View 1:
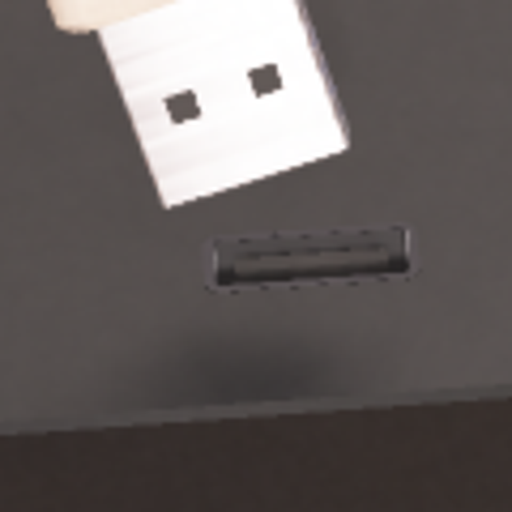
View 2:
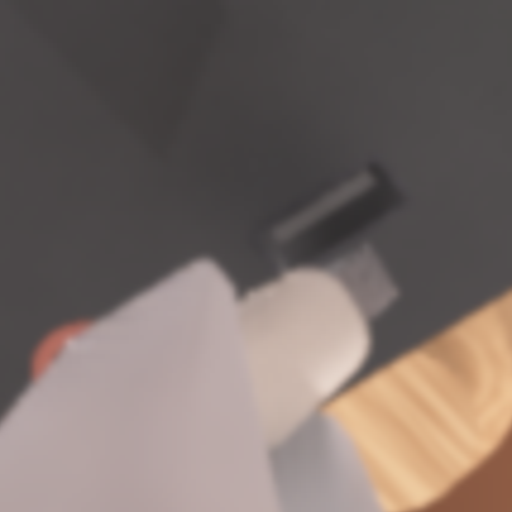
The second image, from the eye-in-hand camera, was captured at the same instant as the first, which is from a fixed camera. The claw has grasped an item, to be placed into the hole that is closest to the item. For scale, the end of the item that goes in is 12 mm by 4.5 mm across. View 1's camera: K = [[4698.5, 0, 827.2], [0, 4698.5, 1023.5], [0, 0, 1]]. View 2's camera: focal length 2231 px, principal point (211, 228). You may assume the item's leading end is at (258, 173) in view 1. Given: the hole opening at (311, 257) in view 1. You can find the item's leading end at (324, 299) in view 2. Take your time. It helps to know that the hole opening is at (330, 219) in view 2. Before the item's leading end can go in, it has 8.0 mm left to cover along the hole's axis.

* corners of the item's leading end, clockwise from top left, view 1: (168, 194), (351, 134), (350, 151), (164, 212)
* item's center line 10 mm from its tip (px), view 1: (201, 18)
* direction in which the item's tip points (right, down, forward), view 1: [0.30, 0.86, 0.41]
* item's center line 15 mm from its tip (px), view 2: (255, 360)
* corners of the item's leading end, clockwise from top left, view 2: (252, 306), (370, 243), (398, 292), (279, 353)
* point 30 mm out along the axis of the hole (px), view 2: (364, 405)
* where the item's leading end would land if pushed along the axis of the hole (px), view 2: (316, 254)
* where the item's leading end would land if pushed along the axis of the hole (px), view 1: (269, 280)
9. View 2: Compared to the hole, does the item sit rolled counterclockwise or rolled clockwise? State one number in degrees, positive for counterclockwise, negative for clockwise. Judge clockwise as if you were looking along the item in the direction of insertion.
0
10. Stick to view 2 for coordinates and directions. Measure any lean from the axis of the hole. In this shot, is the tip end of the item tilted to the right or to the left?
It's tilted to the right.
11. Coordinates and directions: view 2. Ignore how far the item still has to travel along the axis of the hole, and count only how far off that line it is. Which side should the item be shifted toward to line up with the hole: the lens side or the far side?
the lens side
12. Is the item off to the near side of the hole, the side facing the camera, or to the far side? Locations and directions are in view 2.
far
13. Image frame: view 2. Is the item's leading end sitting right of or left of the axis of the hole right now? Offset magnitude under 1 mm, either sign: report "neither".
left
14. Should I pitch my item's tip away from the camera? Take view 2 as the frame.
No.
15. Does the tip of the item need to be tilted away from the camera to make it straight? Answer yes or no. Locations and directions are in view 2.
no
